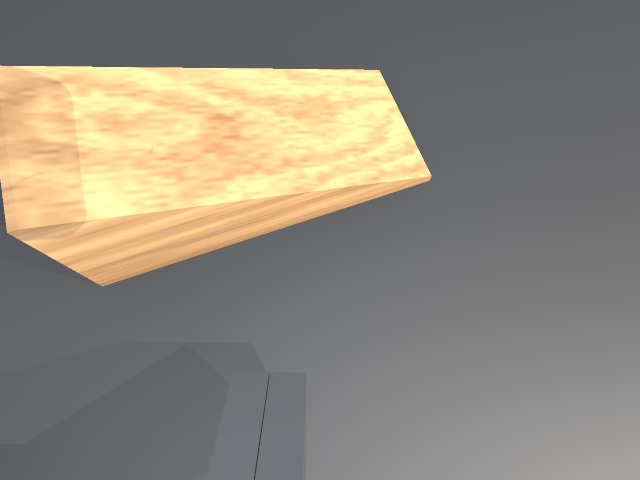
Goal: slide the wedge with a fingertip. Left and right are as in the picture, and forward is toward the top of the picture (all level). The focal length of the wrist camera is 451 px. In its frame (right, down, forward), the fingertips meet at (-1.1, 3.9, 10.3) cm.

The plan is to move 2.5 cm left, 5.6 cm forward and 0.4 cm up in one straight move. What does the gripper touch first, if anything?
The wedge
